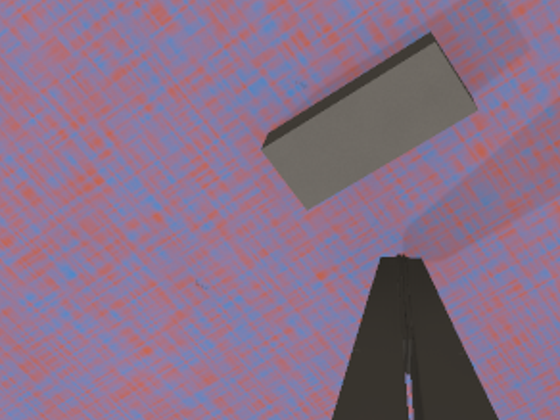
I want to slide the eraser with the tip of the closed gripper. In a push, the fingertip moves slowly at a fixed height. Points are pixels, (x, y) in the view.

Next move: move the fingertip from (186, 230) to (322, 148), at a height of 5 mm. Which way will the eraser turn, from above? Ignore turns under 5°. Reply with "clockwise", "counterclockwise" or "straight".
straight
